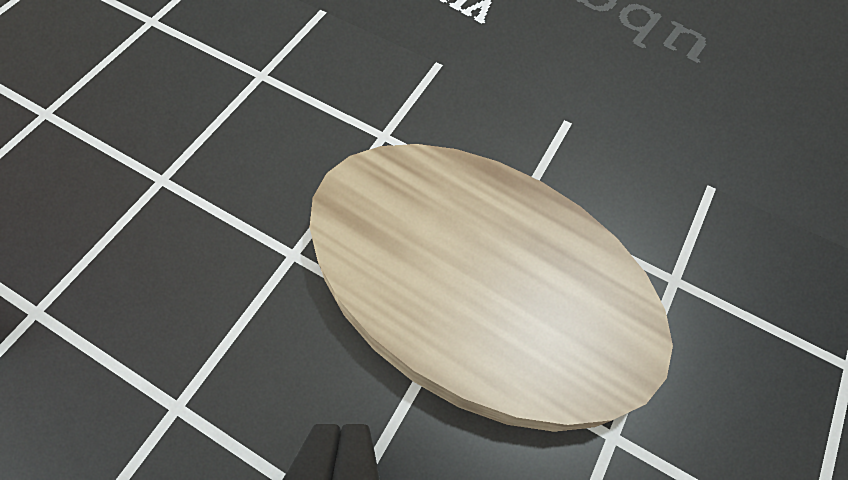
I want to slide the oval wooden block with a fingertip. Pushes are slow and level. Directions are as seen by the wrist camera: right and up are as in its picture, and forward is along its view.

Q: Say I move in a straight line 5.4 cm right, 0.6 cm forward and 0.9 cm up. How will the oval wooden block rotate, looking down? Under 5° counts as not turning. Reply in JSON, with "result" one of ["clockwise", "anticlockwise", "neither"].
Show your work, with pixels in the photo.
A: The push goes from [342, 451] to [578, 400].
In the photo, it goes mostly right.
The center of mass is at [479, 276].
The push's line passes below the center of mass.
Pushing right, below the center of mass, turns it counterclockwise.
Answer: {"result": "anticlockwise"}
